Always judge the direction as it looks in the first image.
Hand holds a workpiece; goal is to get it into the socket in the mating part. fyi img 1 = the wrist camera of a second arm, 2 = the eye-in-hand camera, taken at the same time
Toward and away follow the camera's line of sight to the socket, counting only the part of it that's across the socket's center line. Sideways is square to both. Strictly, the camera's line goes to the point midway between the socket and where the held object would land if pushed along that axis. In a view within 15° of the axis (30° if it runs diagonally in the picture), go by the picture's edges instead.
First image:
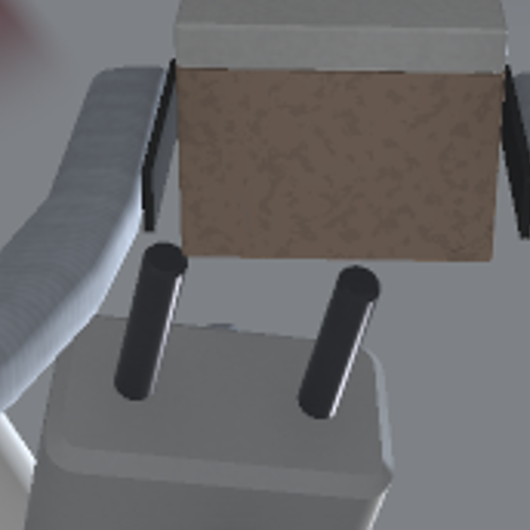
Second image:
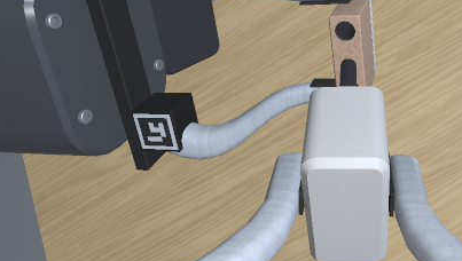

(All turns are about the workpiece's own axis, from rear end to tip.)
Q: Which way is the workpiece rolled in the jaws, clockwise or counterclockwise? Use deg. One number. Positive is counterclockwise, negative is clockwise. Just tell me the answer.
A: -2
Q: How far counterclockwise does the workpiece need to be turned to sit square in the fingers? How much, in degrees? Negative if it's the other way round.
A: 2
